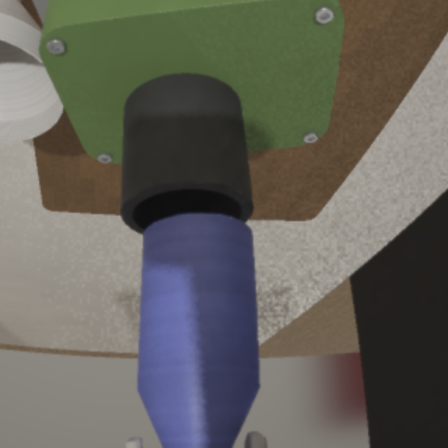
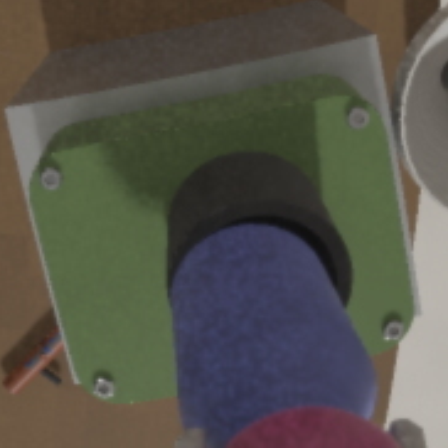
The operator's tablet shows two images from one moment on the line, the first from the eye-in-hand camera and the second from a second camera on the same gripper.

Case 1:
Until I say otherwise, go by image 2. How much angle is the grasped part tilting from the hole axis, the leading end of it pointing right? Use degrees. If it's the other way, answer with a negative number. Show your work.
Leading end at (249, 295)
30 mm back along its center line: (272, 377)
If it were straight, that would be at (267, 381)
The difference has a component of 6.0 px right
At about 7.43 px/mm, that's 6.0 / 7.43 = 0.8 mm
Its tail end leans asin(0.8 / 30) = 2° that way, so its leading end points left
Answer: -2

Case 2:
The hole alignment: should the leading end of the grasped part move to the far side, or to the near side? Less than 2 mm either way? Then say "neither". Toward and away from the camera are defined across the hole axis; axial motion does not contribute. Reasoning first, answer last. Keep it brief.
Image 2: leading end at (249, 295), hole at (261, 285)
Image 1: leading end at (197, 235), hole at (187, 215)
Let g be the gap along the axis, d the offset away from image 2's camera, and s the offset to the right in image 2
s ≈ -2.3 mm
In image 2 it looks 1.2 mm out along the axis: 0.41 g + 0.91 d + 0.02 s = 1.2
In image 1 it looks 4.9 mm out along the axis: 0.9 g - 0.44 d + 0.05 s = 4.9
Solving: g = 5.1 mm, d = -0.9 mm
Answer: neither

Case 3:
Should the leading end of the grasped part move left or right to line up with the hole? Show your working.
Leading end at (249, 295), hole at (261, 285)
Gap along the axis ≈ 5.1 mm
Pushed straight in, it lands at (246, 283)
Its miss has a component of 13.3 px left
Scale that way ≈ 5.89 px/mm
Offset = 13.3 / 5.89 = 2.3 mm
Answer: Right
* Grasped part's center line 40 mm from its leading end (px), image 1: (198, 406)
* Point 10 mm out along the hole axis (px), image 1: (188, 254)
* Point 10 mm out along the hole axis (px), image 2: (266, 309)
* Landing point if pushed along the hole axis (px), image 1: (197, 216)
